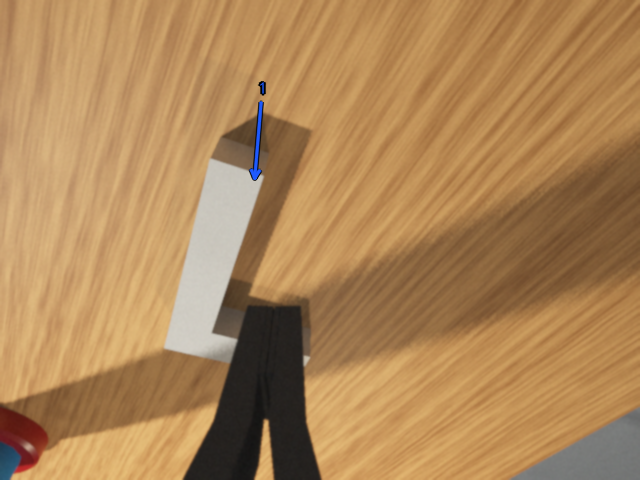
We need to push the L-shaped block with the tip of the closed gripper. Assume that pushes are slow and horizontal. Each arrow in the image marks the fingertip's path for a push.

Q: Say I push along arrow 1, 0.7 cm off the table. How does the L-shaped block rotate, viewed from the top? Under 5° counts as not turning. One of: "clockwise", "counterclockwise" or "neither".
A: neither

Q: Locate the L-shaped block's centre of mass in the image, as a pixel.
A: (227, 290)
